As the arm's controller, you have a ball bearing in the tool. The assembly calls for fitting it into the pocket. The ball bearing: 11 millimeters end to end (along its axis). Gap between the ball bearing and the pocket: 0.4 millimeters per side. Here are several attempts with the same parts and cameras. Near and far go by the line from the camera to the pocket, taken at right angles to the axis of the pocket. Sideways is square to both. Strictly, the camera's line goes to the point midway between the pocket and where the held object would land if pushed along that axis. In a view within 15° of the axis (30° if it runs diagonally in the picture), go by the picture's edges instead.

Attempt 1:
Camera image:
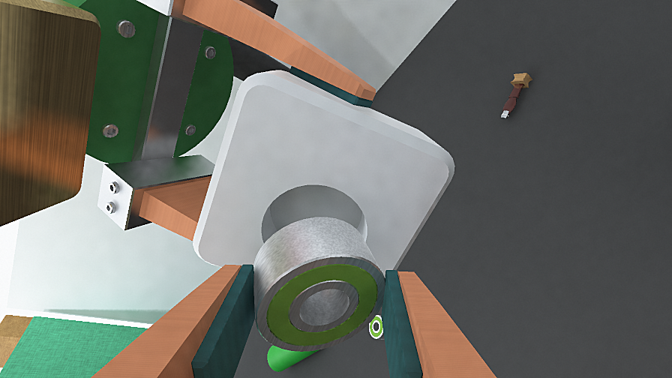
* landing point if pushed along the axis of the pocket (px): (314, 240)

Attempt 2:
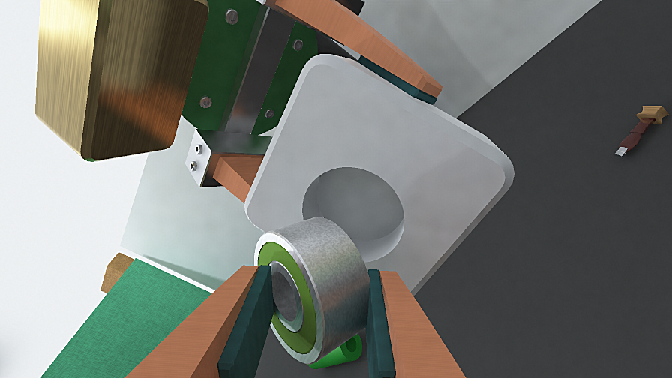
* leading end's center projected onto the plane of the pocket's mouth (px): (344, 241)

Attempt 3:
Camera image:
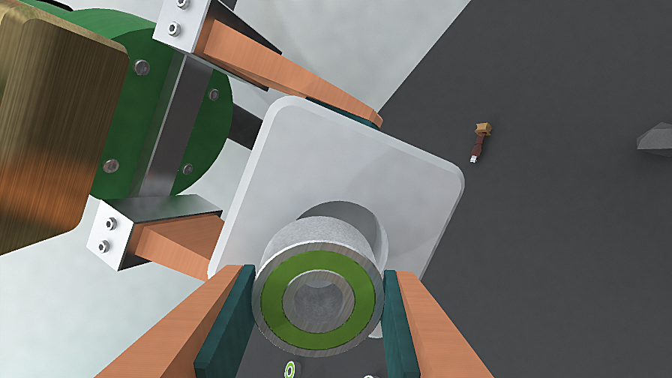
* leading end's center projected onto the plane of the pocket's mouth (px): (316, 256)

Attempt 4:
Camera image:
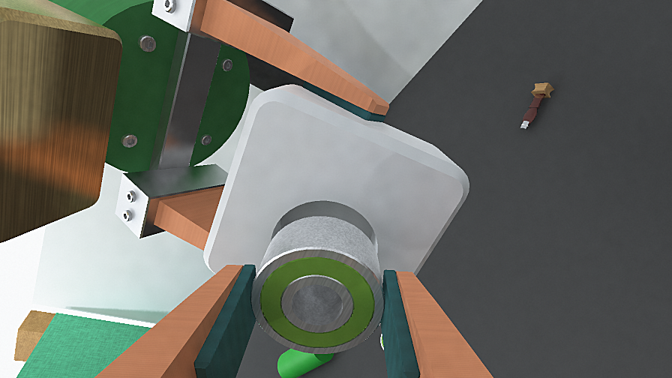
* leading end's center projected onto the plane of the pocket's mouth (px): (323, 249)

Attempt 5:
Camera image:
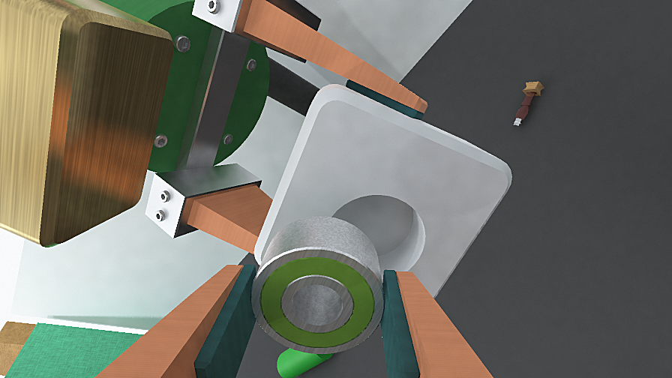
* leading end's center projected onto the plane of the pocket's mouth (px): (322, 241)

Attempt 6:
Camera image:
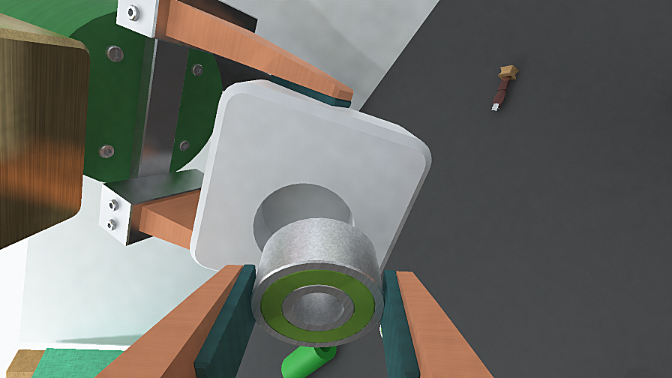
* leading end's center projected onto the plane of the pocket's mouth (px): (320, 233)

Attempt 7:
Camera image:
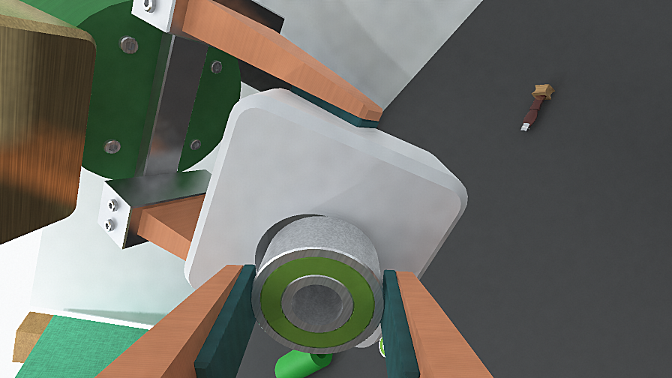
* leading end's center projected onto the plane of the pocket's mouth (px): (322, 263)

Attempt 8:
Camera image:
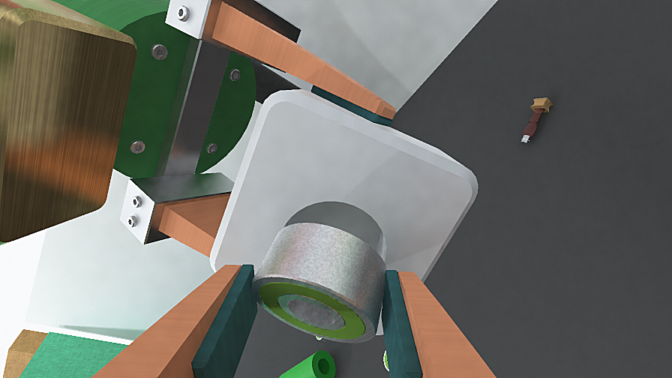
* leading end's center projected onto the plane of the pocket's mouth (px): (330, 244)
